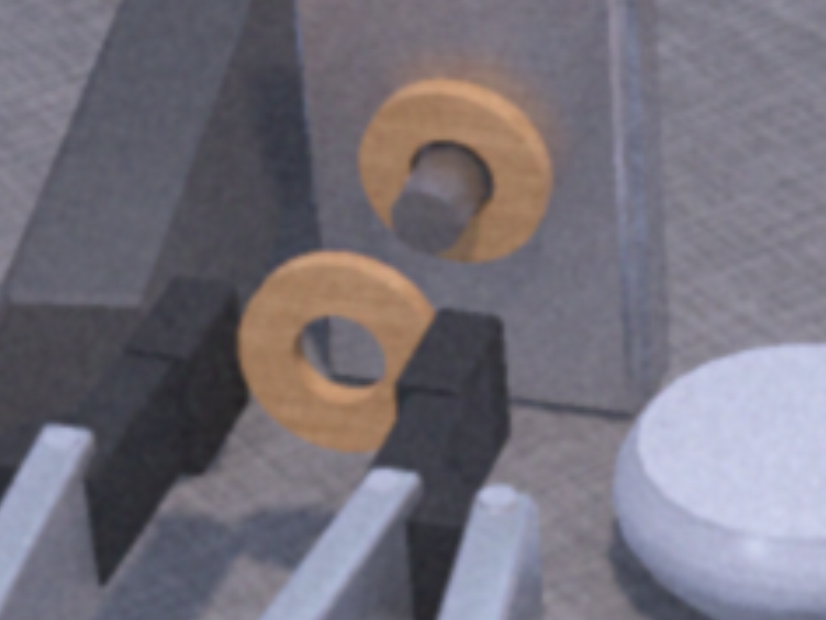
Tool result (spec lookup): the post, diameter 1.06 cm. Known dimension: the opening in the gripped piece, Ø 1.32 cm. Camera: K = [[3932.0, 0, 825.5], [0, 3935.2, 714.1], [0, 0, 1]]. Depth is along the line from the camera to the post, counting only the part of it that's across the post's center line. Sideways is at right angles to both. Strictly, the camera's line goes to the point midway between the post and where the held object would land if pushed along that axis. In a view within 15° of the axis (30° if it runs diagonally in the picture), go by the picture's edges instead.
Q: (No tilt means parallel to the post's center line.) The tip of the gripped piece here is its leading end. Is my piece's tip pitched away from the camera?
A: Yes.

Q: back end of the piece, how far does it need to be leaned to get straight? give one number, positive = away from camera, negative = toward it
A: +7°

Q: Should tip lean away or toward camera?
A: toward
